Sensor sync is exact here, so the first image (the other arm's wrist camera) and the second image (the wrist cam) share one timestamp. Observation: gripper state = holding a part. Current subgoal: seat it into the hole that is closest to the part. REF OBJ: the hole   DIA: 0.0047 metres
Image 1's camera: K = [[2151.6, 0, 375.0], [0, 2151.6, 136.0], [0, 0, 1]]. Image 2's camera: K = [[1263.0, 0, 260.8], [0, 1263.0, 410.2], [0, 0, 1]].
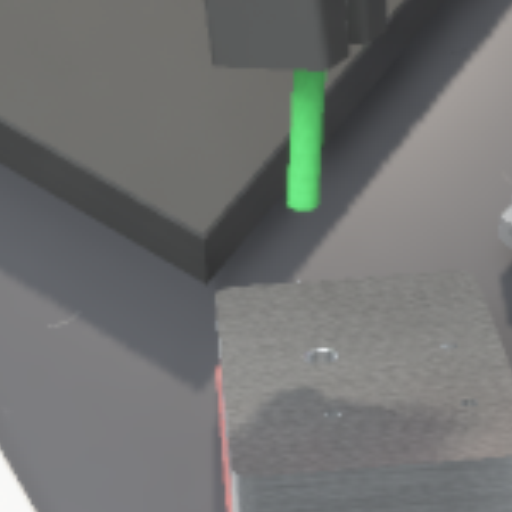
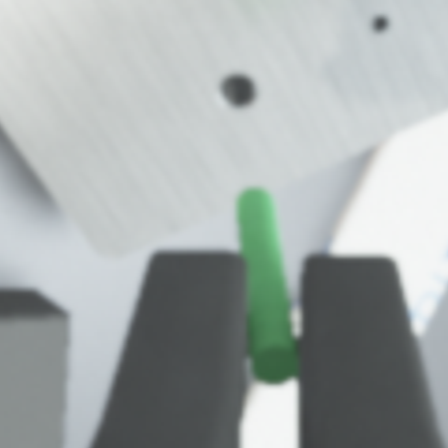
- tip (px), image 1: (302, 203)
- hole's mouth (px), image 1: (320, 356)
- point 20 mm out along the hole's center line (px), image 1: (314, 229)
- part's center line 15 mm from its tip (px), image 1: (307, 107)
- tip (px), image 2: (254, 204)
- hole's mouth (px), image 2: (237, 91)
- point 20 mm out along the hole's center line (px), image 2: (234, 176)
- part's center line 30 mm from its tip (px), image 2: (273, 347)
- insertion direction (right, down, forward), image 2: [0.00, -0.66, 0.75]
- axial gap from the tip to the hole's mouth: 24.8 mm
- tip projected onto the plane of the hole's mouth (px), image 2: (255, 96)
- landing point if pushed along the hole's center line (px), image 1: (310, 361)

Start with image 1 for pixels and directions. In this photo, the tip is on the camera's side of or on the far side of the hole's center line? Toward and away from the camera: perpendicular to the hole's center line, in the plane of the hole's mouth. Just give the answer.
camera's side

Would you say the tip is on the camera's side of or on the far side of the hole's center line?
camera's side

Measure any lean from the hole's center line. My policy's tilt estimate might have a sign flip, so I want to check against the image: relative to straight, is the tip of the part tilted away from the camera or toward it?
The tip is tilted away from the camera.

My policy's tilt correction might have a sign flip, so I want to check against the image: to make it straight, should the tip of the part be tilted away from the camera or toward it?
The tip should be tilted toward the camera.

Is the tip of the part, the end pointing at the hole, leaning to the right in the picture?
No

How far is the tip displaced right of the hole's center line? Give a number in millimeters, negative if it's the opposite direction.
-1.5

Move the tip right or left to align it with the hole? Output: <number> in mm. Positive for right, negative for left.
1.5
